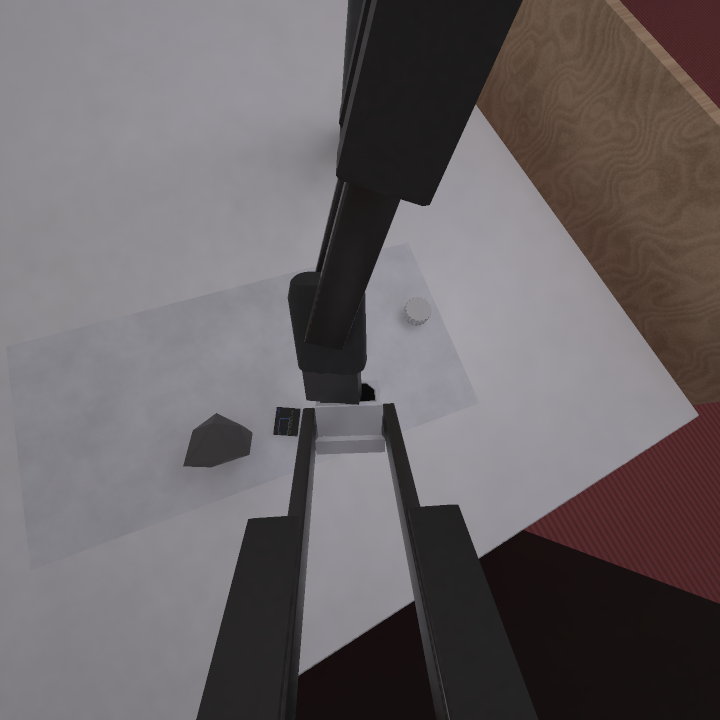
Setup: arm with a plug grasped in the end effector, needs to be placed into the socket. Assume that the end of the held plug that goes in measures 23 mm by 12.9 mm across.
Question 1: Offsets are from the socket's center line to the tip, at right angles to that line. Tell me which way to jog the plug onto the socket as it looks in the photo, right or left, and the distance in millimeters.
Right, 6 millimeters
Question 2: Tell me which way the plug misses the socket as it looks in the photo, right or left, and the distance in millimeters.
Left, 6 millimeters
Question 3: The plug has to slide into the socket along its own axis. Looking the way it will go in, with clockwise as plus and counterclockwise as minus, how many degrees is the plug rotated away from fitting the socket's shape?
+10.8°
